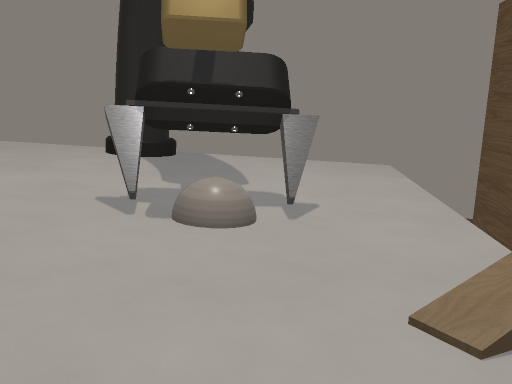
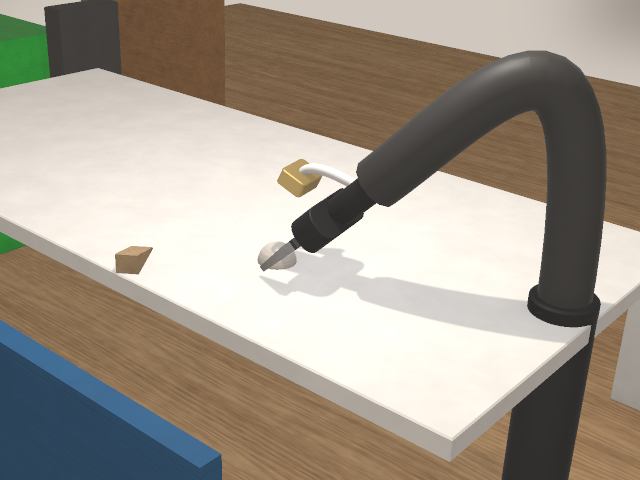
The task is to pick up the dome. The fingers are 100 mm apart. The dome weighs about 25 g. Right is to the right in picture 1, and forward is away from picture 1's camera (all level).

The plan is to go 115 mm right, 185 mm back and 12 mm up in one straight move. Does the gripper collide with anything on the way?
Yes
